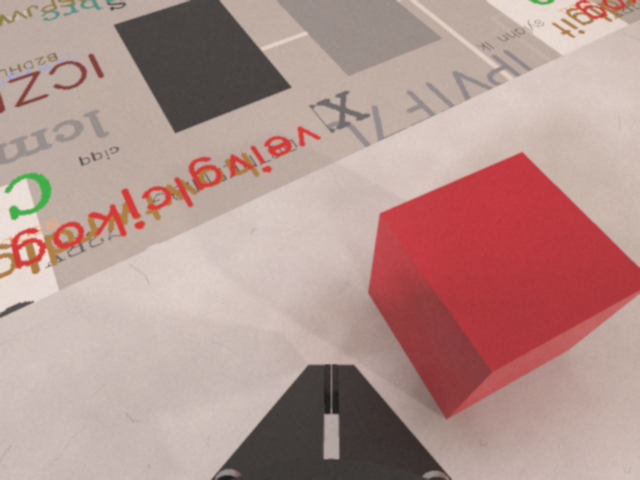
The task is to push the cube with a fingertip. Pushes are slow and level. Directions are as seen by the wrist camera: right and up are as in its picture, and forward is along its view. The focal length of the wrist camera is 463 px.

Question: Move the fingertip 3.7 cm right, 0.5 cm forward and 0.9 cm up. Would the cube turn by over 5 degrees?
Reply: Yes.
